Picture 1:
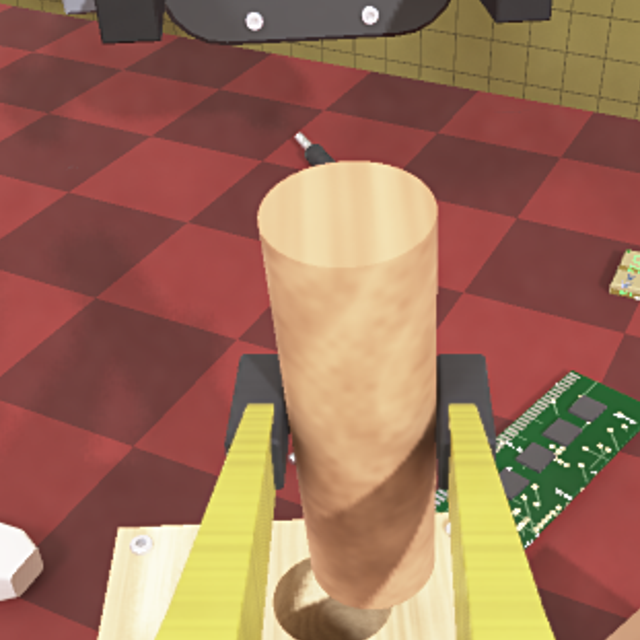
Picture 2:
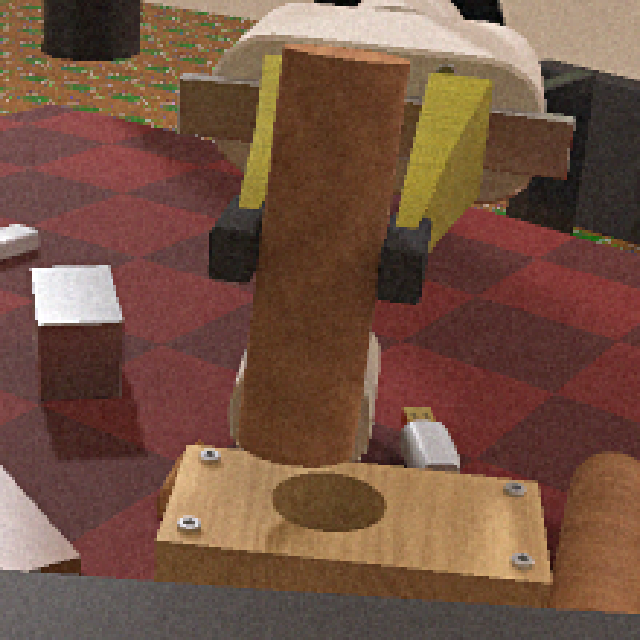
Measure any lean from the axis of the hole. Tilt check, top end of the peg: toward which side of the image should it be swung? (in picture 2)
Left
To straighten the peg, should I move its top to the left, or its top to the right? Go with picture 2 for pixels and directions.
Top to the left
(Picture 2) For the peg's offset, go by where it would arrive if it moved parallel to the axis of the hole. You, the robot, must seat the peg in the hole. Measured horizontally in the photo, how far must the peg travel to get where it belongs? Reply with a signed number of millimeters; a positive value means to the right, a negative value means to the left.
+7.7 mm
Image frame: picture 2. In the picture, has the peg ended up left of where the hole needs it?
Yes
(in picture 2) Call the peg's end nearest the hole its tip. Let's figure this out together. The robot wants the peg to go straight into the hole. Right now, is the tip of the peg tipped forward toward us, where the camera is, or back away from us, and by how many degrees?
Forward toward us, 6 degrees.
